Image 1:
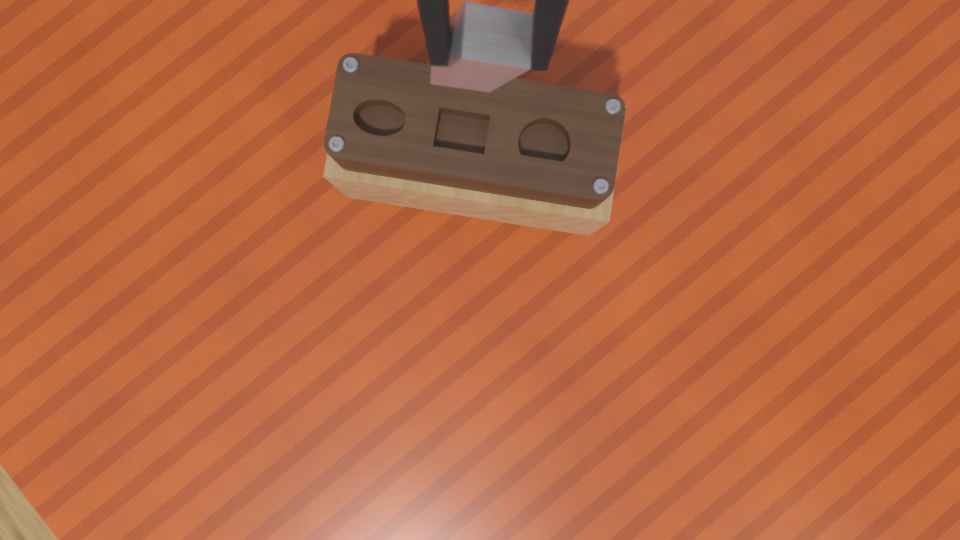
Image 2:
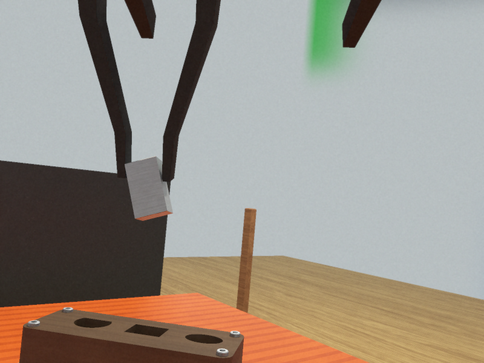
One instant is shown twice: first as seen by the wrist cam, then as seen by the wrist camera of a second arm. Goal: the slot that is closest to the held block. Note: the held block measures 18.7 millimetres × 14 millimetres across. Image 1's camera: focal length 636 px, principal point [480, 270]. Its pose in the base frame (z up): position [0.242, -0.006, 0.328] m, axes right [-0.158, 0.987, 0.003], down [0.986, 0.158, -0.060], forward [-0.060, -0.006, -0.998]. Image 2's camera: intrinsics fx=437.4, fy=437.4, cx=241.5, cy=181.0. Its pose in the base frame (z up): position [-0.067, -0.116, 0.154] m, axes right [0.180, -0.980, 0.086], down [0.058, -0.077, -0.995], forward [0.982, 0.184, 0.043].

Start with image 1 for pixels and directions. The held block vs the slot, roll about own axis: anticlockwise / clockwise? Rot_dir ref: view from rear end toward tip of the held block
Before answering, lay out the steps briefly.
Across its tip, its midline runs from [460, 88] to [463, 41]
Matched to the slot, that would run from [457, 87] to [465, 41]
So it's rolled about 7° anticlockwise
So: anticlockwise
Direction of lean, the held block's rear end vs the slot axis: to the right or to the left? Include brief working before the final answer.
Tip at [461, 64]
30 mm back along its center line: [495, 37]
If it were straight, that would be at [458, 19]
The difference has a component of 35.7 px to the right
At about 3.93 px/mm, that's 35.7 / 3.93 = 9.1 mm
Its rear end leans asin(9.1 / 30) = 18° that way, so its tip points to the left
So: right
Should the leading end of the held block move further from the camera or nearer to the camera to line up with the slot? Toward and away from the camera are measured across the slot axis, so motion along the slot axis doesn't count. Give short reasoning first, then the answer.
Image 1: tip at [461, 64], slot at [461, 130]
Image 2: tip at [154, 216], slot at [147, 330]
Let g be the gap along the axis, d the offset away from image 1's camera, and s the offset to the right in image 1
s ≈ 1.7 mm
In image 1 it looks 19.2 mm out along the axis: 0.27 g + 0.96 d - 0.01 s = 19.2
In image 2 it looks 61.9 mm out along the axis: 0.96 g - 0.29 d + 0.04 s = 61.9
Solving: g = 64.9 mm, d = 1.8 mm
So: nearer
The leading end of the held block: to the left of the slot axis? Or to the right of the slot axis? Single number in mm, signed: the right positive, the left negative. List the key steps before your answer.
Tip at [461, 64], slot at [461, 130]
Gap along the axis ≈ 65.1 mm
Pushed straight in, it lands at [465, 126]
Its miss has a component of 4.3 px to the right
Scale that way ≈ 2.49 px/mm
Offset = 4.3 / 2.49 = 1.7 mm
So: 1.7
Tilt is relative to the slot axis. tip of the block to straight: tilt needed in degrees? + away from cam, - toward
-9°
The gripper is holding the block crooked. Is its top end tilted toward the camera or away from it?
toward
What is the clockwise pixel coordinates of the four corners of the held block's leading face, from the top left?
[432, 36], [492, 46], [489, 92], [429, 84]
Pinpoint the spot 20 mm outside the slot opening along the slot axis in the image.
[460, 115]
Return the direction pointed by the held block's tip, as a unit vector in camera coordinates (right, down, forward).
[-0.32, -0.08, 0.95]
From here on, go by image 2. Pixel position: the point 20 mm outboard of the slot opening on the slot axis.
[150, 295]
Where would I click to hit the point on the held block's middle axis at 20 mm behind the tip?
[147, 182]
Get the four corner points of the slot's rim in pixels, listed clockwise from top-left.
[123, 331], [135, 324], [169, 329], [159, 337]
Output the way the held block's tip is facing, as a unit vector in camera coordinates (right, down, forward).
[0.23, 0.96, -0.18]
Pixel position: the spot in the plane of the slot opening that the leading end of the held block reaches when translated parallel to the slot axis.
[143, 330]
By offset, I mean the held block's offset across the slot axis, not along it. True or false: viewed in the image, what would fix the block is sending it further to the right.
True
